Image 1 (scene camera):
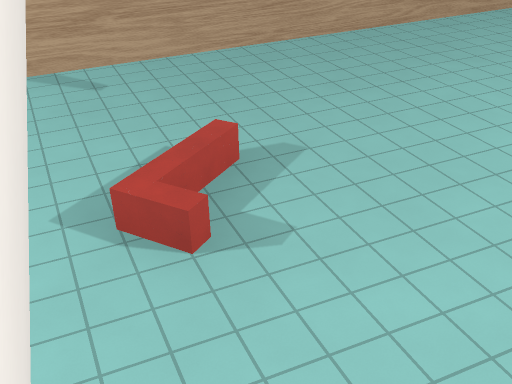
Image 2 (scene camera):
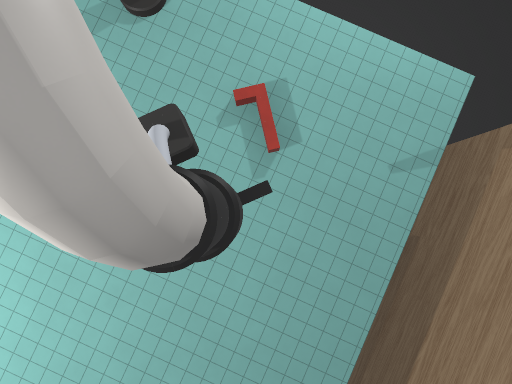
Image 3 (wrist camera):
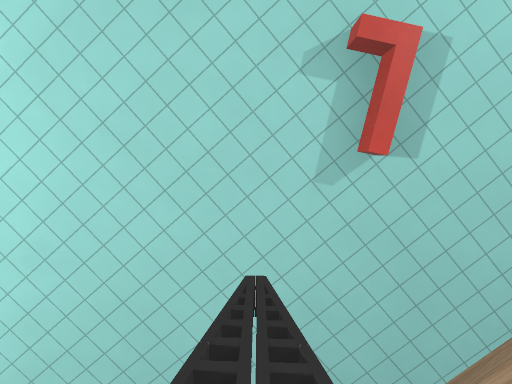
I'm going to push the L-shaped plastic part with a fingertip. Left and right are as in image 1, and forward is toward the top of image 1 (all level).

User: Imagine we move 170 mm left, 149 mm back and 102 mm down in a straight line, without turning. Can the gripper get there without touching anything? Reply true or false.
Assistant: true
